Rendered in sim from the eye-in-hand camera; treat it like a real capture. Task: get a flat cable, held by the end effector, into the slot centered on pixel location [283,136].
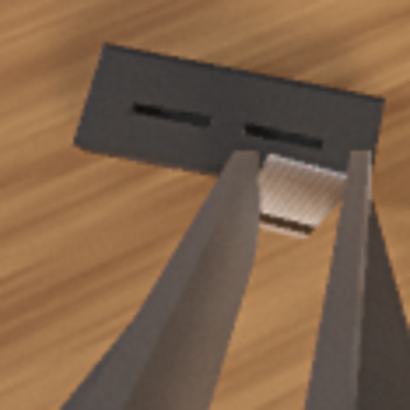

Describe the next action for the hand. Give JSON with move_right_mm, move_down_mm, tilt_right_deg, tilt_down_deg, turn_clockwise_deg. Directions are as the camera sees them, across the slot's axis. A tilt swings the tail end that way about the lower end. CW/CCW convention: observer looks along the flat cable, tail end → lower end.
{"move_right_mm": 2.0, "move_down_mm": -15.9, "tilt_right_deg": -10, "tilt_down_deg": 9, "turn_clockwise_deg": -2}
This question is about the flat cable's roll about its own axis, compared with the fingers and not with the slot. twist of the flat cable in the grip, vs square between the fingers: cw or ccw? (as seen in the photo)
cw
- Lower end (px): (267, 227)
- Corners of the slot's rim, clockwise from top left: (245, 123), (323, 138), (321, 149), (243, 133)
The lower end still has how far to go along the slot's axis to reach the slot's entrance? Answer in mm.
Can't tell exactly from nearly end-on: about 0 to 16 mm. A look from the side would help.
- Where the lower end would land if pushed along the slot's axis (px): (267, 227)
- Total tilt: 14°
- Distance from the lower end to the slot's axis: 16 mm
